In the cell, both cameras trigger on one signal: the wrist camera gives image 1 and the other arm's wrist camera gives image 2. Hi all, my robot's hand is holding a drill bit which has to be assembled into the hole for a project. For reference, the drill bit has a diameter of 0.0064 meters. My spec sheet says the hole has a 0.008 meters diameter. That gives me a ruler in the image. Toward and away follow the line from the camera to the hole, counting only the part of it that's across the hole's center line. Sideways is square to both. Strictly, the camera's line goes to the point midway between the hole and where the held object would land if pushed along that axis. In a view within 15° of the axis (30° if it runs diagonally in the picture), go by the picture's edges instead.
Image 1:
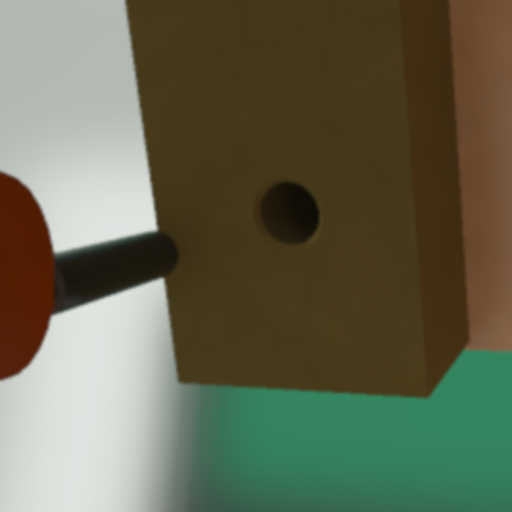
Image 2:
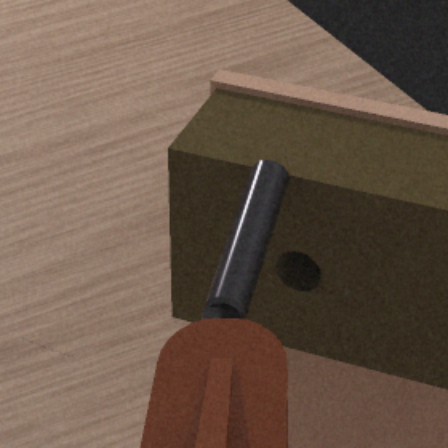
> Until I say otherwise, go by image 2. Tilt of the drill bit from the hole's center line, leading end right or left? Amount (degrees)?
12° left
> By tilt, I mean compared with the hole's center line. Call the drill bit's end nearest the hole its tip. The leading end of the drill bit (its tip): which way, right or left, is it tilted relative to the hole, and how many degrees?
Left, 12°
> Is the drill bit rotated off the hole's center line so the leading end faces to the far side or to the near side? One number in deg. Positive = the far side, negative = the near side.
-4
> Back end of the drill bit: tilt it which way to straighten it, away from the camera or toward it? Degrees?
Toward the camera, 4°
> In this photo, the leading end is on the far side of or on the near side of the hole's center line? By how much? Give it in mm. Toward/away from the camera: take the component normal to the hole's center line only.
15 mm to the near side
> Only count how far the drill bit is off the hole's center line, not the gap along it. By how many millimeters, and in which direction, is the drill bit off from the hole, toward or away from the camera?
15 mm toward the camera
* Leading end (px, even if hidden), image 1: x=156, y=254
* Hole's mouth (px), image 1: x=287, y=214
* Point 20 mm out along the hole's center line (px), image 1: x=211, y=258
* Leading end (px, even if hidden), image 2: x=270, y=173
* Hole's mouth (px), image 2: x=297, y=273
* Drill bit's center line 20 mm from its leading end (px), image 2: x=242, y=260
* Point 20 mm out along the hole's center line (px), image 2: x=252, y=344
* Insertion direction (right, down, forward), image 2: [0.42, -0.64, 0.64]
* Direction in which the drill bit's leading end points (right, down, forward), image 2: [0.26, -0.78, 0.57]
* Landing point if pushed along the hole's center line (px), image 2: x=272, y=171
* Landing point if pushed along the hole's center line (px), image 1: x=159, y=252
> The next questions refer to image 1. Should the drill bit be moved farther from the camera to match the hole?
No
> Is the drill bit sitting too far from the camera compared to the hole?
Yes
